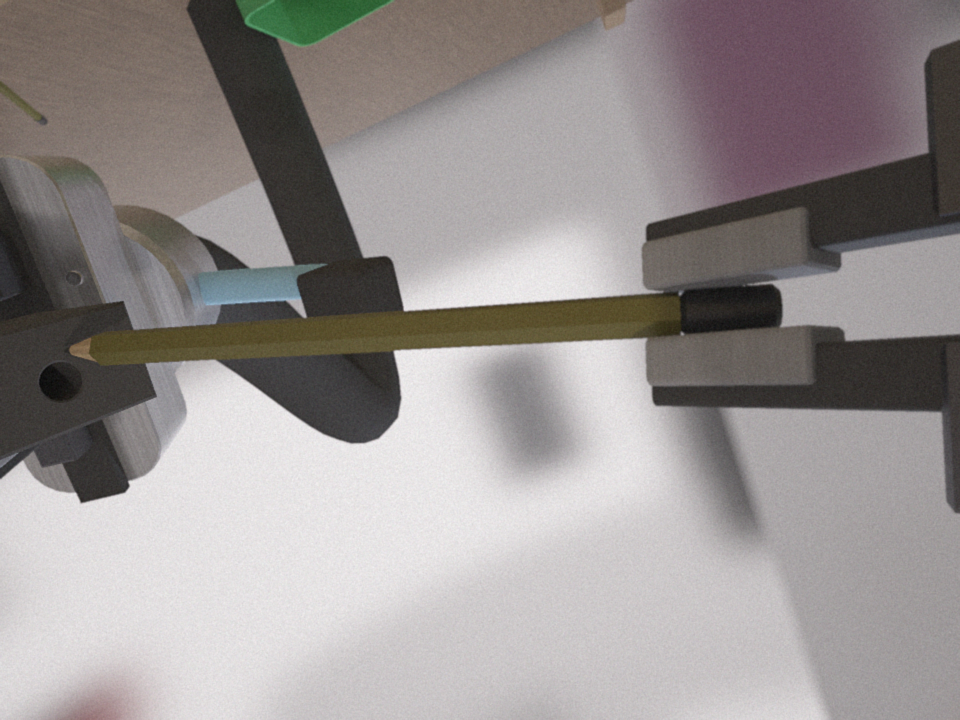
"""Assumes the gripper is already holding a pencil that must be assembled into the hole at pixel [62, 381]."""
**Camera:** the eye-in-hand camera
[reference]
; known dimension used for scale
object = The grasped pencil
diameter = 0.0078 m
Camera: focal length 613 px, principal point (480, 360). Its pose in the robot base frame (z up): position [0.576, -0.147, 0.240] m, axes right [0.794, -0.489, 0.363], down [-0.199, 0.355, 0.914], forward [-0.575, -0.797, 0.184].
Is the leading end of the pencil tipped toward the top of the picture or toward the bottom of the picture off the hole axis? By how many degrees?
Down, 1°
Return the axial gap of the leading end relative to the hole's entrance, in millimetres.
2 mm
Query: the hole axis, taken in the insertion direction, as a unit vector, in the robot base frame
[-0.98, 0.00, -0.19]
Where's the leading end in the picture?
(64, 350)
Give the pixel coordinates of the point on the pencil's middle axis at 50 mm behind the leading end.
(248, 339)
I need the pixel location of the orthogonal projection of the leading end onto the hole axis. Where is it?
(66, 381)
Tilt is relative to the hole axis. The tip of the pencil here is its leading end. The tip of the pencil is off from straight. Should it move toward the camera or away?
away
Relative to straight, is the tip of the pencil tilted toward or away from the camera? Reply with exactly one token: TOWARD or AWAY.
TOWARD
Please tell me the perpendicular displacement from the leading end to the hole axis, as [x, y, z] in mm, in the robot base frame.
[-1.3, 2.3, 6.5]
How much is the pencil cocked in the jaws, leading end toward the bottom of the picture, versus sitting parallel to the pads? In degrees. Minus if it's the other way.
0
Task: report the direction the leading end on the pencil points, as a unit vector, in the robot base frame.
[-0.94, 0.24, -0.25]
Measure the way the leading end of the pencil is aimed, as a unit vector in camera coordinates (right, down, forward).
[-0.95, 0.04, 0.30]
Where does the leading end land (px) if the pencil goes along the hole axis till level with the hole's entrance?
(60, 351)
